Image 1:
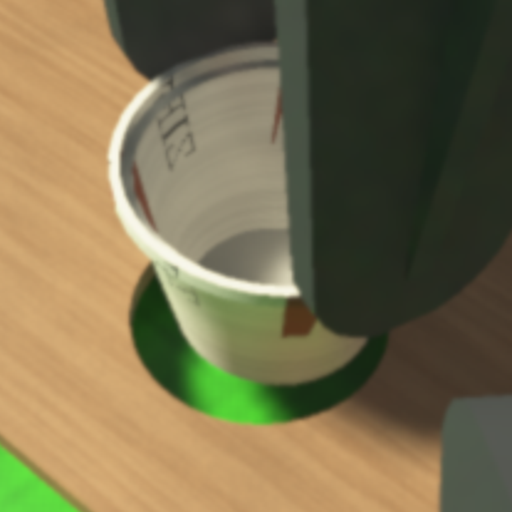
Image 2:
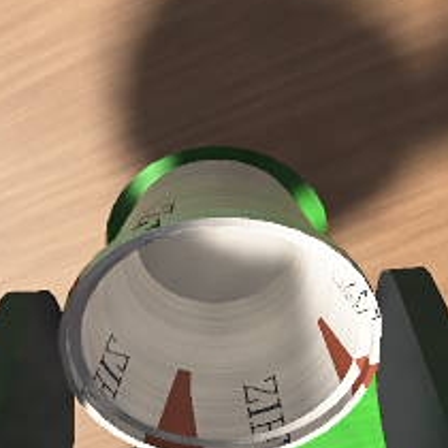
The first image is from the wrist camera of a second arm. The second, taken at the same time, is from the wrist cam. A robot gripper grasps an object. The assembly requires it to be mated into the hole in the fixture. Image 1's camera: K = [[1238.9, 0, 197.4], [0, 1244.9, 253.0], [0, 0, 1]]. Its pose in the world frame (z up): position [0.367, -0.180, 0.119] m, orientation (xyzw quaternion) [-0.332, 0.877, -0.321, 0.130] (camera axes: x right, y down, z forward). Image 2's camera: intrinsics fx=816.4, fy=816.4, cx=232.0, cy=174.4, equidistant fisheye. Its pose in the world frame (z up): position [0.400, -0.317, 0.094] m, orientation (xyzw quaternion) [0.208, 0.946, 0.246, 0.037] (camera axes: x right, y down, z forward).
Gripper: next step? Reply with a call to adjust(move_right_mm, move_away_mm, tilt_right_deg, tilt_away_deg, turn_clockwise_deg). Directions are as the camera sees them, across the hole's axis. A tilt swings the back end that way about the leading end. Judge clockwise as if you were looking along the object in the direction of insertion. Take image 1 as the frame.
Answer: adjust(-2.0, -1.4, 0, 1, 0)
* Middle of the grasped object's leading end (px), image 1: x=275, y=302
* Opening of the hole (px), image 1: x=259, y=313
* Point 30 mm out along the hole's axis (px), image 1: x=265, y=142
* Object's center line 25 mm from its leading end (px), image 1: x=283, y=163
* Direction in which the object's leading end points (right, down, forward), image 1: [0.01, 0.64, 0.77]
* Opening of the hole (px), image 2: x=217, y=246
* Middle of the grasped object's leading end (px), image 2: x=215, y=235
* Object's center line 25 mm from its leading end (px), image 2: x=220, y=349
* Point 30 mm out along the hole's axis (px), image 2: x=222, y=388
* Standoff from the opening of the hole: 0.7 mm
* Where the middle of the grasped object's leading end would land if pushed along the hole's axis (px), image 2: x=215, y=233
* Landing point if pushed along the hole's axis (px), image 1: x=275, y=305
